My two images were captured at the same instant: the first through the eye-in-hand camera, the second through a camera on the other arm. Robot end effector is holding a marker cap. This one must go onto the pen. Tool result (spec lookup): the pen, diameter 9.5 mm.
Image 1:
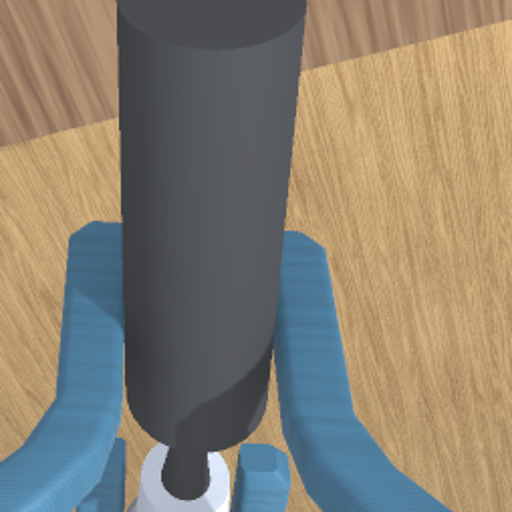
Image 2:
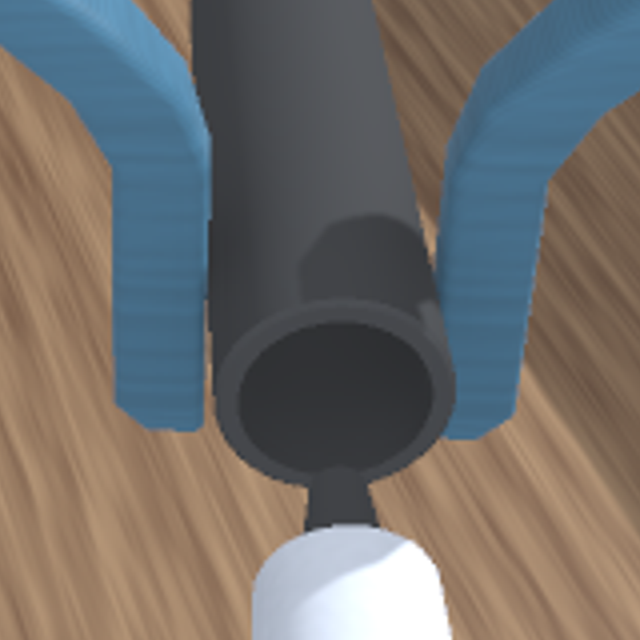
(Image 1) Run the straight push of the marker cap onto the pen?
Not yet. Swing the marker cap's rear end 2° to the right, pivoting on its leading end. Then slide it straight on.
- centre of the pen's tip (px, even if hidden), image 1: (189, 434)
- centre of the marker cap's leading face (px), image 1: (196, 391)
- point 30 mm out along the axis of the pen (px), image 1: (211, 203)
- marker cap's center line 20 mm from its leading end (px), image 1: (202, 229)
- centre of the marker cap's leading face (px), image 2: (335, 400)
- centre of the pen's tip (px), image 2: (338, 488)
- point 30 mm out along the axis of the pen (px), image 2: (311, 148)
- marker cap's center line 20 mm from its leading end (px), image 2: (305, 187)
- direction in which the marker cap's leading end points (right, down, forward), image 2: [0.03, 0.57, -0.82]
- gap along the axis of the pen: 6.6 mm
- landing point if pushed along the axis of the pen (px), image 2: (342, 488)
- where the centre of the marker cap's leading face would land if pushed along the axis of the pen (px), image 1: (191, 434)
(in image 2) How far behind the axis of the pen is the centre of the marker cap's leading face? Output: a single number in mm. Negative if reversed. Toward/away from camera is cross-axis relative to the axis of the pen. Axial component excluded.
0.0
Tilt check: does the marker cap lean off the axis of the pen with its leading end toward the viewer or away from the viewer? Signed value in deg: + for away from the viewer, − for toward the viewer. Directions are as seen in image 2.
-1
